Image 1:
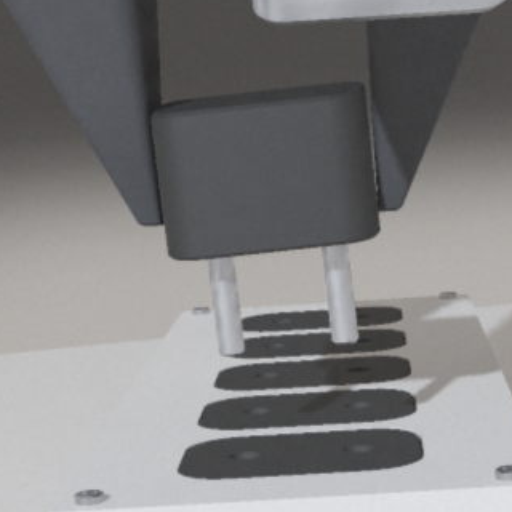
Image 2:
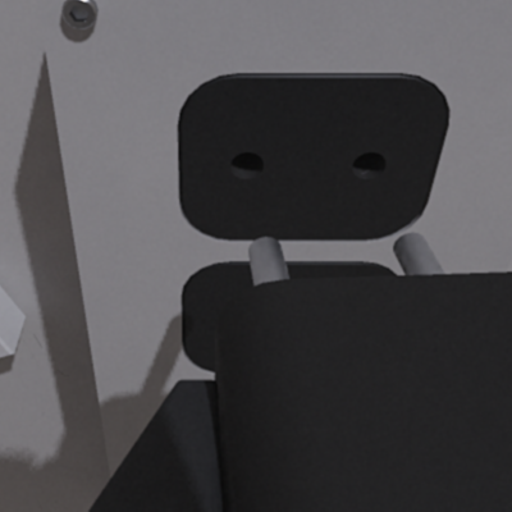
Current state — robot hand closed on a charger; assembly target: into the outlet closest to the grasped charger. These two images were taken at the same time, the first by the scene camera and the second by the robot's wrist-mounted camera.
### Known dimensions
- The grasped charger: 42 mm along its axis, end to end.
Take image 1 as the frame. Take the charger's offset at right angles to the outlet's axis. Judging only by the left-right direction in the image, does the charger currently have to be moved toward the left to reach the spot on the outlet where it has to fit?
No

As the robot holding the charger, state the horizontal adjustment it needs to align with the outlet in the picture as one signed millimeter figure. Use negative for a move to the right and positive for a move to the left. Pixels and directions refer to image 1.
-1.0 mm

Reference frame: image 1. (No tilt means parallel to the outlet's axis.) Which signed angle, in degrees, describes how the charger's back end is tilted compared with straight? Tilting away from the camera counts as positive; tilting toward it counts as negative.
-3°

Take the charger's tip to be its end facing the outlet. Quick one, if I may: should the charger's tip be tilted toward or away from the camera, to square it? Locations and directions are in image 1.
Toward

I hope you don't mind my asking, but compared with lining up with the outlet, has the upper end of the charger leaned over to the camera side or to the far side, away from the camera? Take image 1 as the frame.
Camera side

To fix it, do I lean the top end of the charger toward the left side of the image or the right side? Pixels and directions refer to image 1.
Right side

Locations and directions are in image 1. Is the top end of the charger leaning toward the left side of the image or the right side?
Left side

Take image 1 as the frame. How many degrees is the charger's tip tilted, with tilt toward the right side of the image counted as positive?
3°
